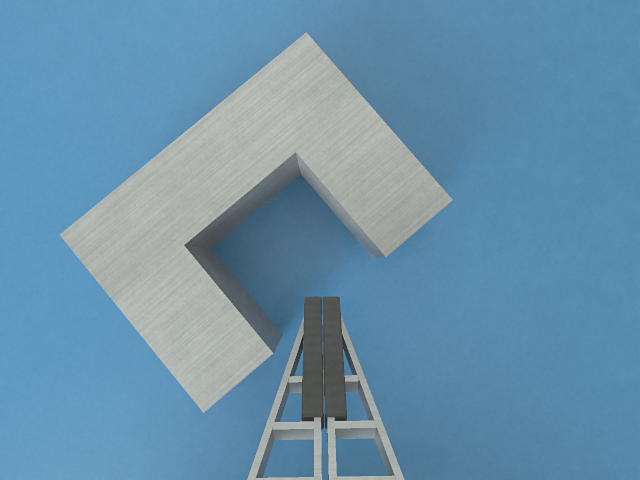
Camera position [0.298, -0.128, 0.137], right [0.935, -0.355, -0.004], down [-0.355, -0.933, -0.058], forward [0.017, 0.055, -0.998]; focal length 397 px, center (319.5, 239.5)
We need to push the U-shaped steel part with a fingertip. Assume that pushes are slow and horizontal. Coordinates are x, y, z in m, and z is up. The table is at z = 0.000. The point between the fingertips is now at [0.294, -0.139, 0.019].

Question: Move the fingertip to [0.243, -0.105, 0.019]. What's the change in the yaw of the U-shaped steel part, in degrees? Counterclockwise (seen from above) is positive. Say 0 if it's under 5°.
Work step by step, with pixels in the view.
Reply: The push goes from [322, 304] to [121, 258].
In the view, it goes mostly left.
The center of mass is at [253, 211]. Projected to the push's height, it's at [250, 208].
The push's line passes below the center of mass.
Pushing left, below the center of mass, turns it clockwise.
Answer: -45
